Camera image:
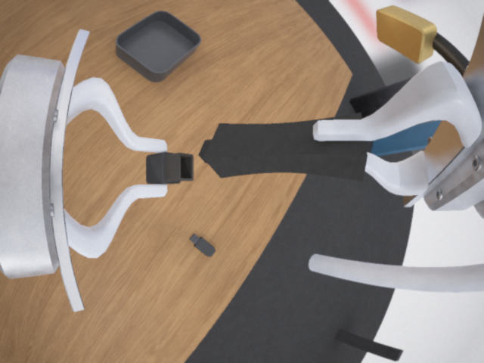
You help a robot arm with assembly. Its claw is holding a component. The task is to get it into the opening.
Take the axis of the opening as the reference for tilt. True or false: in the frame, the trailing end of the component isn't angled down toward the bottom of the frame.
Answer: False

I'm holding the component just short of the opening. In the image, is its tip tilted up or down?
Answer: Up

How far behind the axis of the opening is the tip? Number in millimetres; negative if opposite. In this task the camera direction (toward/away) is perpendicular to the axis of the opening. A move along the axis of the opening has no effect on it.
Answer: 8.3

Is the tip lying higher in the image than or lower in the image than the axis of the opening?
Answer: higher

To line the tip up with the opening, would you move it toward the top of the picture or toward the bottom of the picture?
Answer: down

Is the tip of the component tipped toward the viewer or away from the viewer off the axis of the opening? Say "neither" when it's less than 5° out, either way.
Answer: neither

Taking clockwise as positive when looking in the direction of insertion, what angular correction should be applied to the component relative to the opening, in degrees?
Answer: -31°

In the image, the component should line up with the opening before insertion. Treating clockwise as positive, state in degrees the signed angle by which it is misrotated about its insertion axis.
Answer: +31°
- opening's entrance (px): [186, 167]
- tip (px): [204, 151]
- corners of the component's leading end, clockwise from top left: [204, 140], [210, 148], [204, 162], [198, 155]
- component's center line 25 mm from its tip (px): [246, 149]
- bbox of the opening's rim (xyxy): [180, 155, 191, 178]
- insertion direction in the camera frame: [-0.89, 0.02, 0.45]
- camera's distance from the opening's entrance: 10.8 cm
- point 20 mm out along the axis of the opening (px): [217, 164]
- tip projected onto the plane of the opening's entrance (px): [195, 152]
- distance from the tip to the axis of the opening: 11.0 mm
